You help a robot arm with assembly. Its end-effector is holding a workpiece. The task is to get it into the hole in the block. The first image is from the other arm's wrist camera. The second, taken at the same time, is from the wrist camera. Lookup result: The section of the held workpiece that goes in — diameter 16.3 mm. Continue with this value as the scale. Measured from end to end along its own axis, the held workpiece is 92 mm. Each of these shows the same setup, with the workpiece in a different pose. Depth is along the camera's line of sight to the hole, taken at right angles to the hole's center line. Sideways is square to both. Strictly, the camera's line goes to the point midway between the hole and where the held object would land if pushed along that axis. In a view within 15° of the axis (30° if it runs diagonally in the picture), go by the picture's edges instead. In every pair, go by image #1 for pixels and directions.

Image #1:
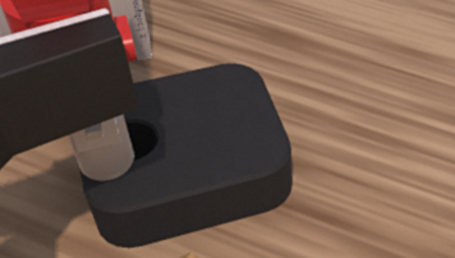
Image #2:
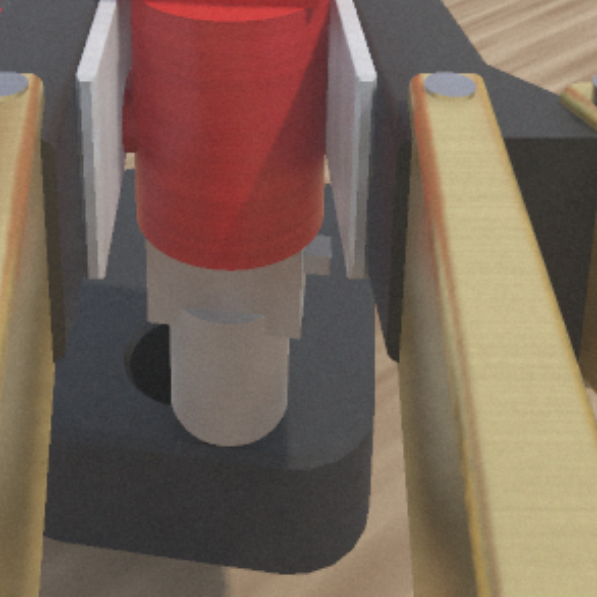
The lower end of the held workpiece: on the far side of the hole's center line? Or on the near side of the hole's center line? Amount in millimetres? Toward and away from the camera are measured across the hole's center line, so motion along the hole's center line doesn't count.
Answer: Near side, 7 mm

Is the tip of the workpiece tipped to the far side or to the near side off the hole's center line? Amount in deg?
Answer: 0.0°

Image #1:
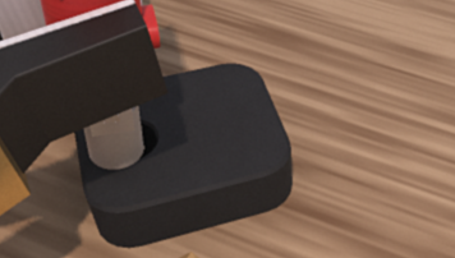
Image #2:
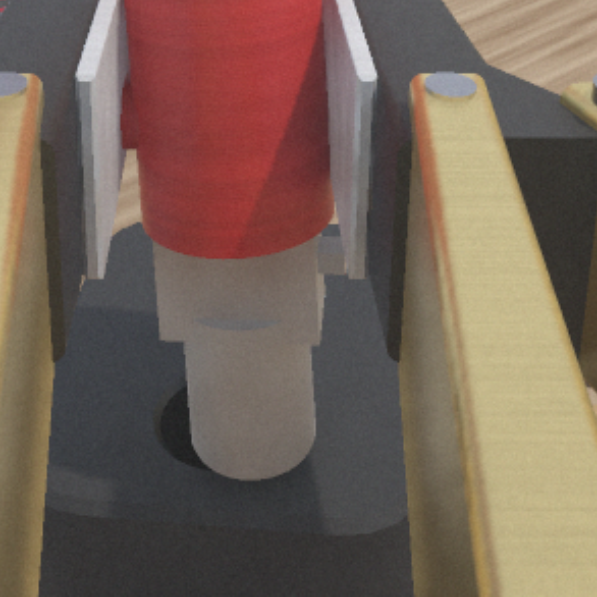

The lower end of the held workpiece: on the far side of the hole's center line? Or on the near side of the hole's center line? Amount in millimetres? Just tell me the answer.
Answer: Near side, 5 mm

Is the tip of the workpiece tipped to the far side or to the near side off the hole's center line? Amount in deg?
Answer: Near side, 2.5°

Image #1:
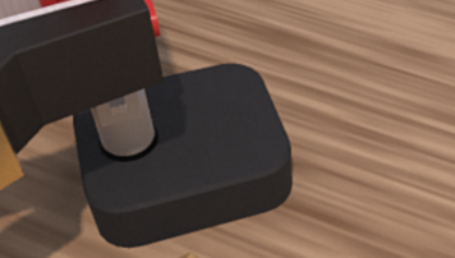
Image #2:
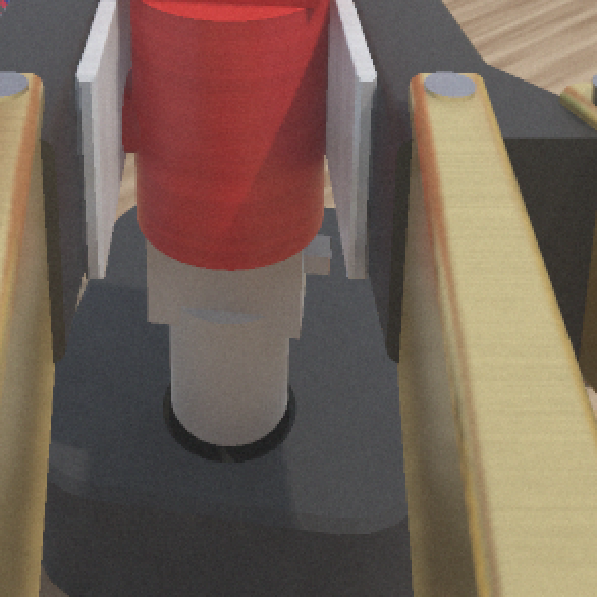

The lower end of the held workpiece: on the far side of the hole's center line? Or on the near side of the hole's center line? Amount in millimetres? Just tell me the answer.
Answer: 0 mm

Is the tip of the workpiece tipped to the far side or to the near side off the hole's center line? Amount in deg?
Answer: 0.0°
